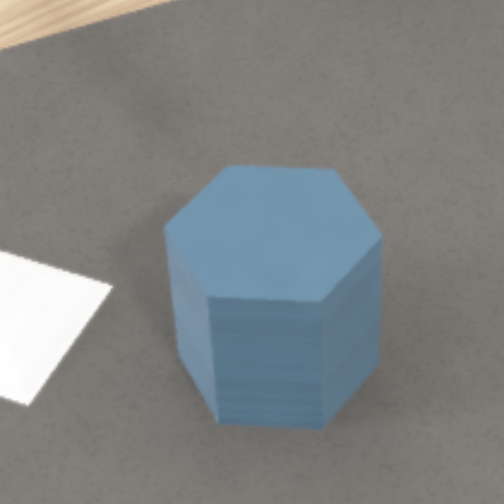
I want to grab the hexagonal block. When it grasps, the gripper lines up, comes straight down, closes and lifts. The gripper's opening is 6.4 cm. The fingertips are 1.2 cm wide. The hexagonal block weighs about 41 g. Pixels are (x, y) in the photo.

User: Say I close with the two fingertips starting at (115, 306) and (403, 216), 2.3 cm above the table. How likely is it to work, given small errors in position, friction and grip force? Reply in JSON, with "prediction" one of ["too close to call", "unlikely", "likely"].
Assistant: {"prediction": "likely"}
